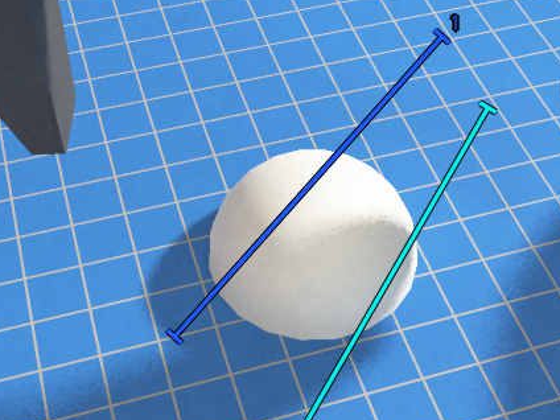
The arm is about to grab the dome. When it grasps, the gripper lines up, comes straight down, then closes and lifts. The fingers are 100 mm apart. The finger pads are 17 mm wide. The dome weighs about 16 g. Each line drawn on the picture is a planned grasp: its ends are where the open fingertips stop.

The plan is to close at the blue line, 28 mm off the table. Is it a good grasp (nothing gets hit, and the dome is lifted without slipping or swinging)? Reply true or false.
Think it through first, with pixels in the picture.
Open fingertips: (174, 336) and (442, 36)
Way in: clear.
Between the pads: nothing. They close 5 mm short of it.
Answer: false
